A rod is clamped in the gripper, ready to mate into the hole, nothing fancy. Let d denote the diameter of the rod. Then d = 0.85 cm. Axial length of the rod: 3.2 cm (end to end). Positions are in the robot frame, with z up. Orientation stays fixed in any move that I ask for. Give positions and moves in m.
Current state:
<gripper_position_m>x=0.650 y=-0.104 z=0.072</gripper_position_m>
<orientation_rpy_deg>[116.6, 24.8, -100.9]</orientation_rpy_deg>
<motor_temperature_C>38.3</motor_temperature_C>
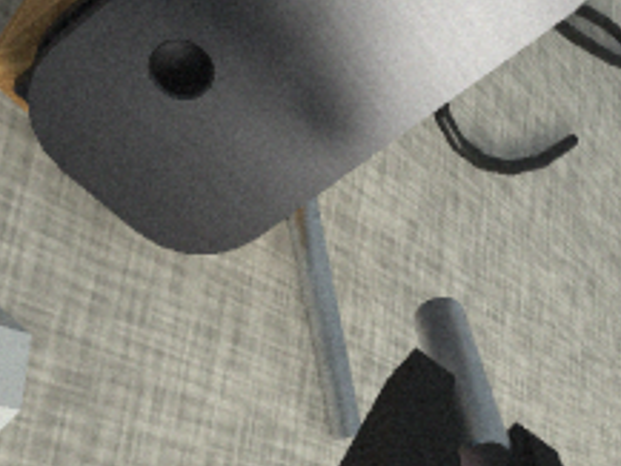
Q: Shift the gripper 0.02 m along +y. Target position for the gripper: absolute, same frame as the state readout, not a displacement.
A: x=0.650 y=-0.084 z=0.072
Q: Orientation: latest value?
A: [116.6, 24.8, -100.9]
